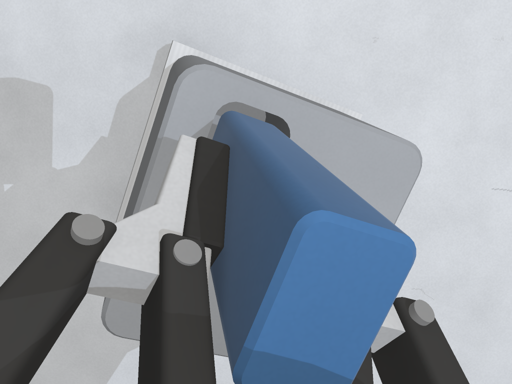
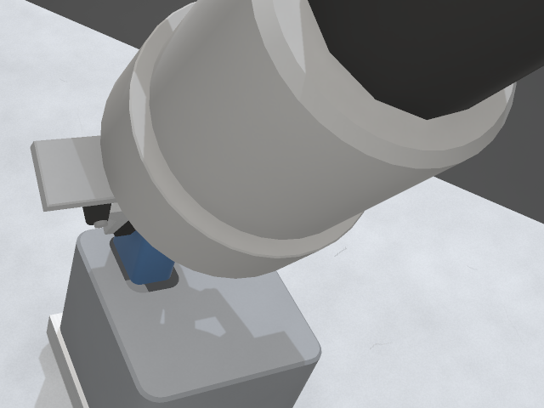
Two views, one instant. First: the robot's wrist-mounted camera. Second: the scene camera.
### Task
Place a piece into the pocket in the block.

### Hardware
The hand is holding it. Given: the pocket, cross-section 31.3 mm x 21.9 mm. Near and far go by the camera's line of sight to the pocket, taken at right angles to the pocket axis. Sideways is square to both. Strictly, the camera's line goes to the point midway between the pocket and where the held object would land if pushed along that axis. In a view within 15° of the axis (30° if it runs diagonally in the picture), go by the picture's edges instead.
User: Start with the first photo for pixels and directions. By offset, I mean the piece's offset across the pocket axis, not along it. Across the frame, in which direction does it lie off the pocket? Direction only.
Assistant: left
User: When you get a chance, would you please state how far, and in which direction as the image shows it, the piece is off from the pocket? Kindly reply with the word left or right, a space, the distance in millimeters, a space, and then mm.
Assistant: left 0.9 mm
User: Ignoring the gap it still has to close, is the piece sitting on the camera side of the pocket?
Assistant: Yes
